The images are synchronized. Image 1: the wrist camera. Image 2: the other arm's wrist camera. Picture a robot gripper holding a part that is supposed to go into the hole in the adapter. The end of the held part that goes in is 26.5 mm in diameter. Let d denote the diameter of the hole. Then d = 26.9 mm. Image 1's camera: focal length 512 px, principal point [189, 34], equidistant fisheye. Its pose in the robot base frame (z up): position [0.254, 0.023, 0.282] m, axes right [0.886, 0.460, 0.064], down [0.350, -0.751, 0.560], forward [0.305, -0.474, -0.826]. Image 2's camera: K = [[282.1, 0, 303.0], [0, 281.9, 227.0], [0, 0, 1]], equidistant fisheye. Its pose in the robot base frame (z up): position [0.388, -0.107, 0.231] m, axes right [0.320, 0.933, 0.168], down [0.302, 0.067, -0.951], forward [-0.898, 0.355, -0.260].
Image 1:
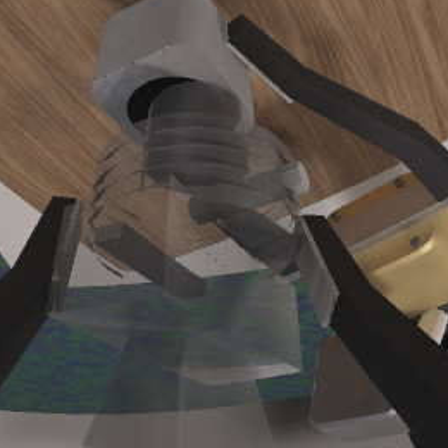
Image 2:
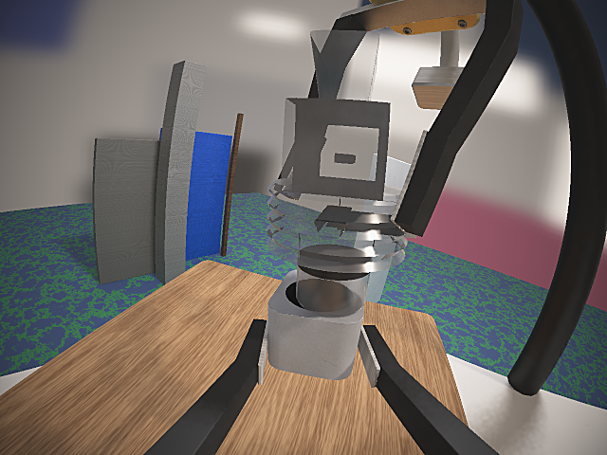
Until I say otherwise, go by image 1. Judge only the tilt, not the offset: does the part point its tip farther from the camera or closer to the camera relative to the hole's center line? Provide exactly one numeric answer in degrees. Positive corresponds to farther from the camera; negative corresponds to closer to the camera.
0
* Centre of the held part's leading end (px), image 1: [196, 114]
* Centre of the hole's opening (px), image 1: [175, 112]
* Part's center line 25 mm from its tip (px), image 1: [195, 190]
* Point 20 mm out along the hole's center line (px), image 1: [173, 171]
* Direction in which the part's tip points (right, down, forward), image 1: [0.02, -0.62, 0.78]
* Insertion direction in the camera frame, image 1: [0.01, -0.62, 0.78]
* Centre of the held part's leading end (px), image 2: [330, 298]
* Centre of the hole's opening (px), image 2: [319, 293]
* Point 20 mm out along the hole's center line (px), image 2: [324, 245]
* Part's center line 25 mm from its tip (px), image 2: [336, 235]
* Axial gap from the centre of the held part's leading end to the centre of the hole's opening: 0.3 mm
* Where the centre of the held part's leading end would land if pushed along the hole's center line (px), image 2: [330, 299]
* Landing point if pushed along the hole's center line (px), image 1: [196, 113]
